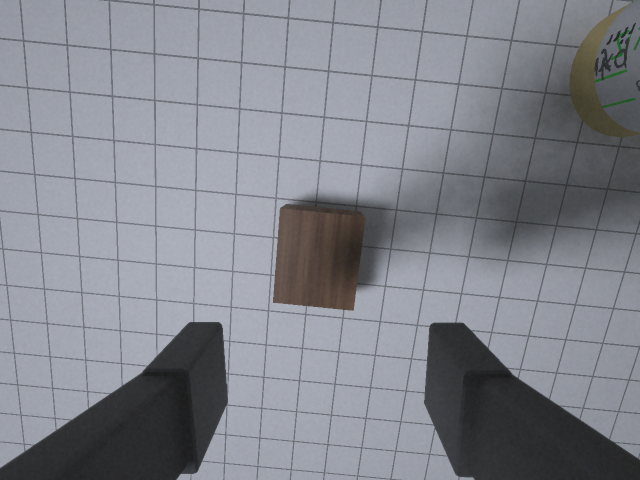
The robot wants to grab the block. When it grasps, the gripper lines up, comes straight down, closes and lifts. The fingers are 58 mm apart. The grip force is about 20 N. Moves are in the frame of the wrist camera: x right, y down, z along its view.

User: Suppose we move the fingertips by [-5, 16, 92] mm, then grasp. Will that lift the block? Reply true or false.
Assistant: false

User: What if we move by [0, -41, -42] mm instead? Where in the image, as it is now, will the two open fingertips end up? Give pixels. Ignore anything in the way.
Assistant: [143, 209] and [521, 208]

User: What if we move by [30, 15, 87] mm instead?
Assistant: [324, 329] and [426, 329]

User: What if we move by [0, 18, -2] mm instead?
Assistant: [223, 429] and [428, 431]

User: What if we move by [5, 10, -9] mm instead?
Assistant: [234, 414] and [458, 416]
